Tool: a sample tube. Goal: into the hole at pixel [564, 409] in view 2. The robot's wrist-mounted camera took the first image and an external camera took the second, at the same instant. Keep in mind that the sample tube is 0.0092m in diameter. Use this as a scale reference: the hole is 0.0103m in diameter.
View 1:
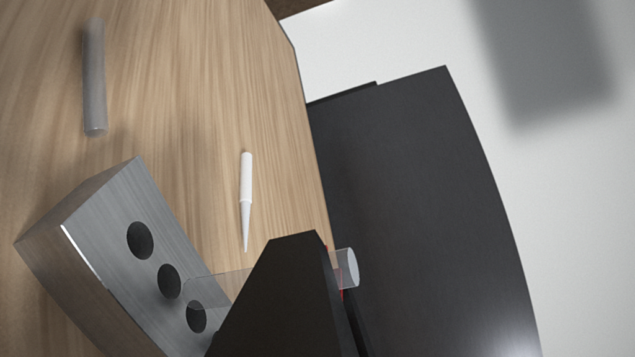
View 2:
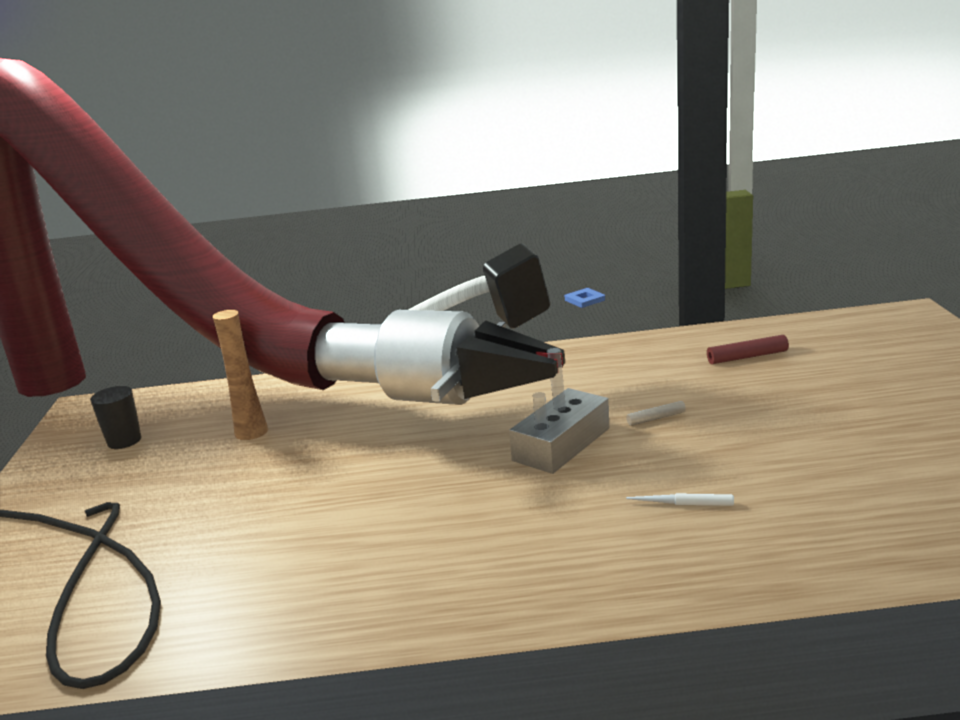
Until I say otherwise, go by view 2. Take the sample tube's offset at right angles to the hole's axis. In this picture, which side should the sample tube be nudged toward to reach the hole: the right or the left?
It should be nudged toward the right.
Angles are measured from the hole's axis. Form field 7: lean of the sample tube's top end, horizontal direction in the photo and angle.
Left, 2°
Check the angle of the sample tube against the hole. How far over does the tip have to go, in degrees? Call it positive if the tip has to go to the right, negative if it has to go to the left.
-2°
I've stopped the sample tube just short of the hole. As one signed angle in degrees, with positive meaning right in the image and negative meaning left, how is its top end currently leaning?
-2°
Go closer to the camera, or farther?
Farther.
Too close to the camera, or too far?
Too close.
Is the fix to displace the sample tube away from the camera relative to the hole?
Yes
